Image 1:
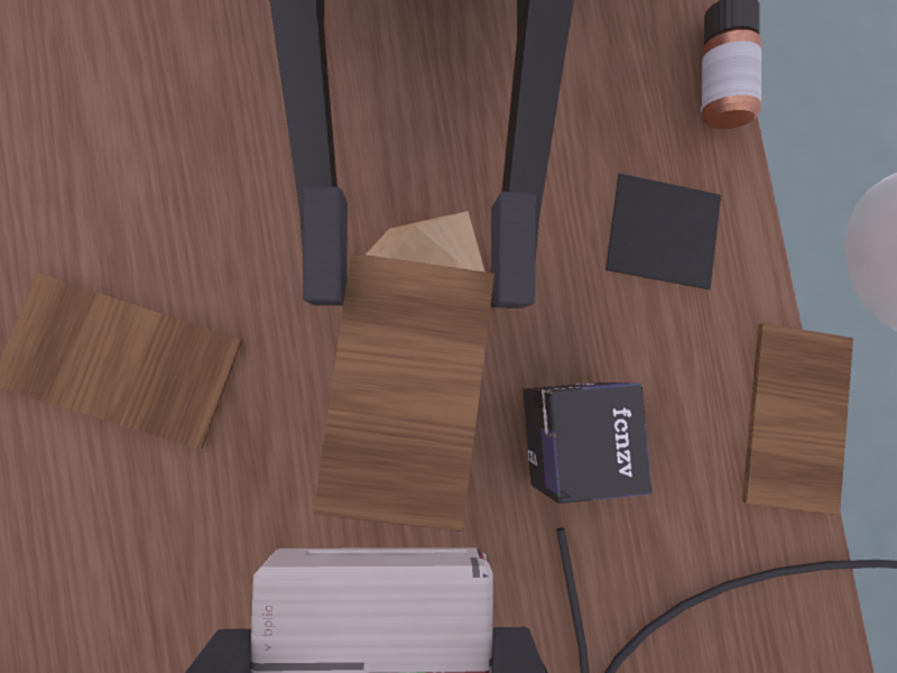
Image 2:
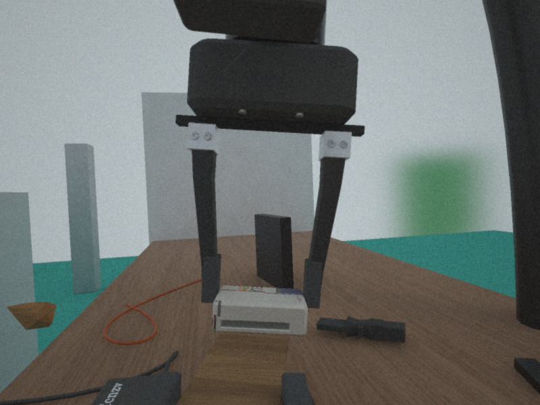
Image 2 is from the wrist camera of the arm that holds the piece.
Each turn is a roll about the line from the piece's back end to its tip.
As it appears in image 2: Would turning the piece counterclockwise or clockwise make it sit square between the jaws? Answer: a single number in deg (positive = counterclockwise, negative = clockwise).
0
